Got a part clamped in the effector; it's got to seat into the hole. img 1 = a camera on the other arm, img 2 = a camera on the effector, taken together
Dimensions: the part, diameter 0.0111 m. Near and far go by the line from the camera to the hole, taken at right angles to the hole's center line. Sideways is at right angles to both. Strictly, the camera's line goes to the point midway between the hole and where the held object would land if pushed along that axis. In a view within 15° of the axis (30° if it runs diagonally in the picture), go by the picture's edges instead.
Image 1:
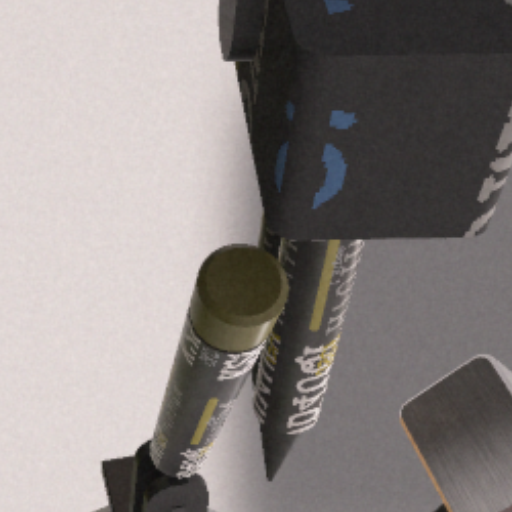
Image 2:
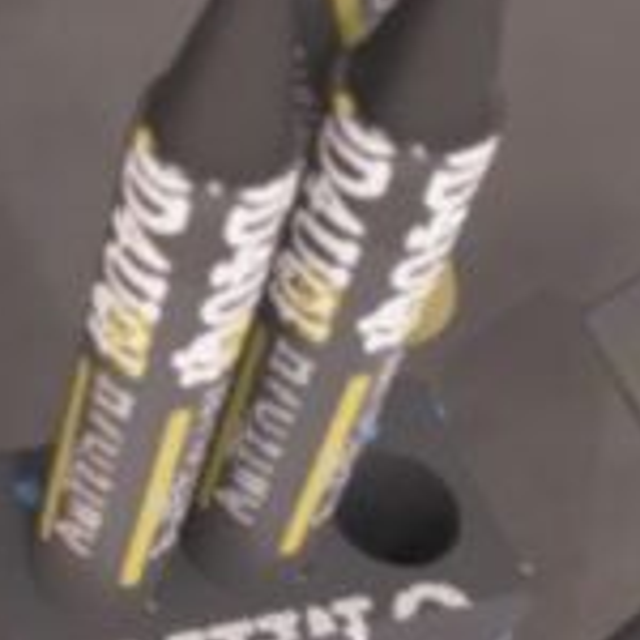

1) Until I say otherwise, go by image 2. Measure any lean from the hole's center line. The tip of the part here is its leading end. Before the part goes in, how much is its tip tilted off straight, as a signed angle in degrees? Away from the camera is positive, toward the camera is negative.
+13.2°

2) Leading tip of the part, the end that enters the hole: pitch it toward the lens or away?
Toward the lens

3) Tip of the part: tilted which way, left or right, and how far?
15.2° to the right

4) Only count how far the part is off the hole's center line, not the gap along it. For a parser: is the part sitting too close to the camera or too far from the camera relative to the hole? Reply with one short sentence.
It is too far from the camera.

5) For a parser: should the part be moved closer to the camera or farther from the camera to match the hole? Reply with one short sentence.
It should be moved closer to the camera.

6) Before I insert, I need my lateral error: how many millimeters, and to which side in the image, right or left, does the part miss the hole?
7.4 mm, left

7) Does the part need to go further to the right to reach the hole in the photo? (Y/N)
Y
